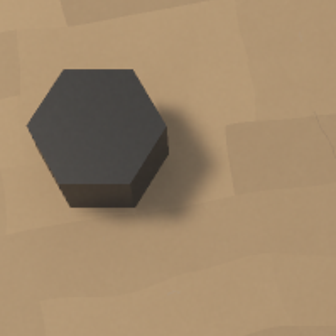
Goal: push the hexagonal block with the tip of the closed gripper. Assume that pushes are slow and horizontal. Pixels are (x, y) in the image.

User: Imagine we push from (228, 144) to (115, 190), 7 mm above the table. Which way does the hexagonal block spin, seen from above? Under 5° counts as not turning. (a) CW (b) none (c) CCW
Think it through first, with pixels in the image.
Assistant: In the image, it goes mostly left.
The center of mass is at (100, 140).
The push's line passes below the center of mass.
Pushing left, below the center of mass, turns it clockwise.
Answer: a
